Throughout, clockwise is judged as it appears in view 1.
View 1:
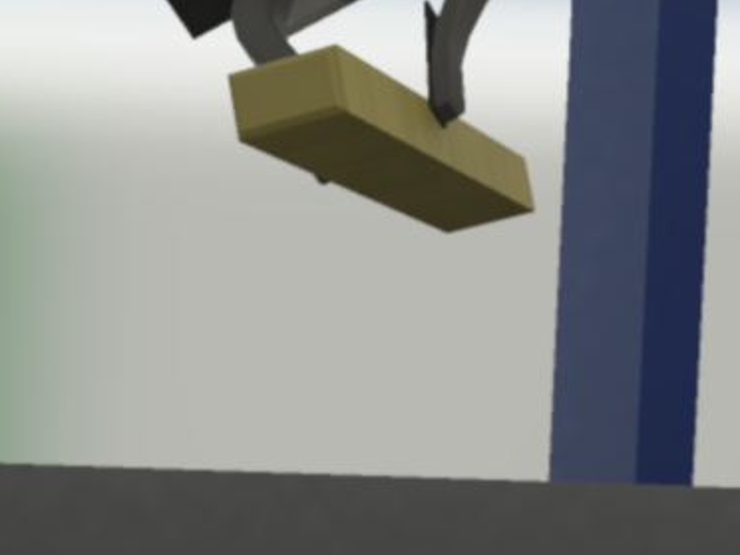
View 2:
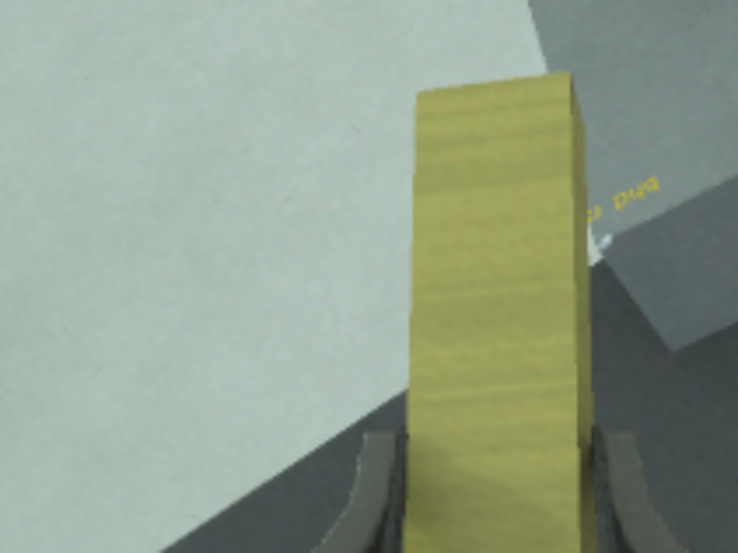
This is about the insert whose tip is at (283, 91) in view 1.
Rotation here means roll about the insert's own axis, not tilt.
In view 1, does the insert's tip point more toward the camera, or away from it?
Toward
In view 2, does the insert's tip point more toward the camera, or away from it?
Away
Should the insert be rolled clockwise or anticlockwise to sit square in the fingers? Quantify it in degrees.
12° anticlockwise
